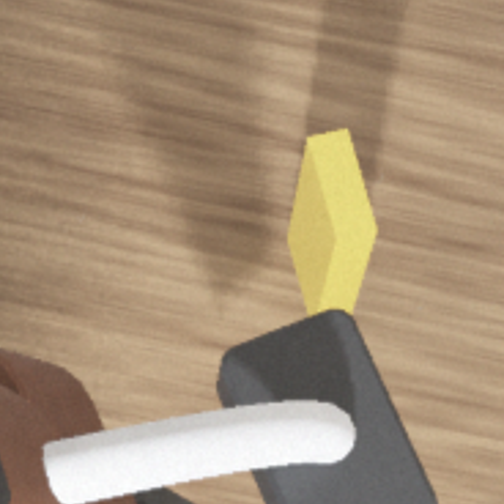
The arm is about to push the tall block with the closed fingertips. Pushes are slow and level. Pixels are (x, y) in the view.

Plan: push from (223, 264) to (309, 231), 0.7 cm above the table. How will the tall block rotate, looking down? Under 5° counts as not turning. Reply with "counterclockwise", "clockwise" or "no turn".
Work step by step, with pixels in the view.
In the view, it goes mostly right.
The center of mass is at (329, 234). Projected to the push's height, it's at (319, 274).
The push's line passes above the center of mass.
Pushing right, above the center of mass, turns it clockwise.
Answer: clockwise
